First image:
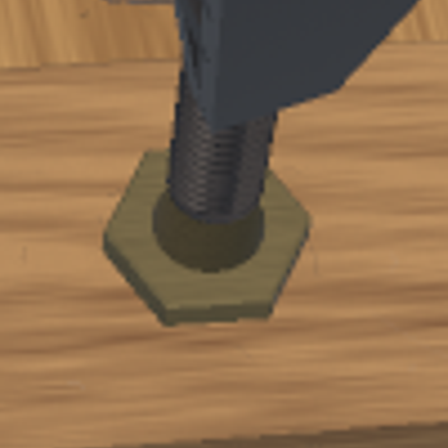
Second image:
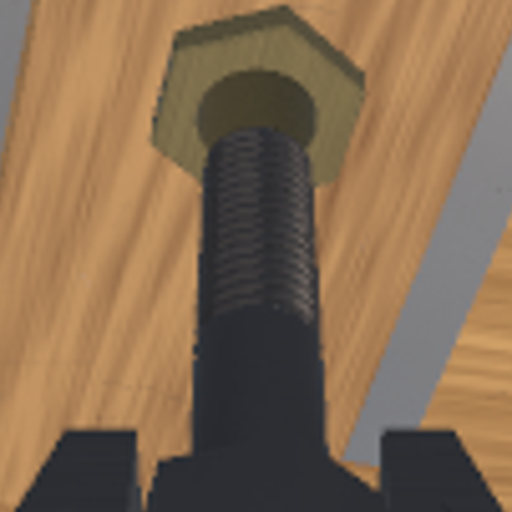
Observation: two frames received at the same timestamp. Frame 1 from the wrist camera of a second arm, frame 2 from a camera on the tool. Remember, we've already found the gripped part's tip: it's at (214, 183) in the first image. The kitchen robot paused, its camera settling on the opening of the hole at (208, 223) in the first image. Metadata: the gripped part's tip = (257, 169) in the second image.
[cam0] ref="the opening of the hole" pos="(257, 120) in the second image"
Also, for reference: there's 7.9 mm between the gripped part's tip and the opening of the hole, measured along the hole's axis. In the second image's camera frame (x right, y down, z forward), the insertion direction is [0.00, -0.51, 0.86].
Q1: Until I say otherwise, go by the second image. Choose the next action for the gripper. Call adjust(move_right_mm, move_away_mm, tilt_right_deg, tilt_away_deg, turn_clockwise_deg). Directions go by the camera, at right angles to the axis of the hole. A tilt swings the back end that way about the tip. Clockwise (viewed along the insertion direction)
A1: adjust(0.0, 0.0, 0, 0, 0)

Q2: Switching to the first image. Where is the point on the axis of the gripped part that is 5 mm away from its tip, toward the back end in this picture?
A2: (219, 156)

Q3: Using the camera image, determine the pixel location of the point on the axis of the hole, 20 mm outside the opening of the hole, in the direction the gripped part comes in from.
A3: (225, 116)

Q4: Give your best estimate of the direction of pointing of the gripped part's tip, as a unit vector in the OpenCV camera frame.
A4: [-0.05, 0.41, 0.91]

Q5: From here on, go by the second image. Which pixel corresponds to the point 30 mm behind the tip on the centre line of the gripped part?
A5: (258, 412)

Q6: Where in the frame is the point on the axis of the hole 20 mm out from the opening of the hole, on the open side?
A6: (256, 254)

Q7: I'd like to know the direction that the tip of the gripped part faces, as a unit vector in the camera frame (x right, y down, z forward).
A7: [0.00, -0.51, 0.86]

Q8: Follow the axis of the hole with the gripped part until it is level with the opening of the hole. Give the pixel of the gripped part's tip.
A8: (257, 121)

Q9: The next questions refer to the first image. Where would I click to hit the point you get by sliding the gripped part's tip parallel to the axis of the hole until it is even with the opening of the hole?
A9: (208, 223)
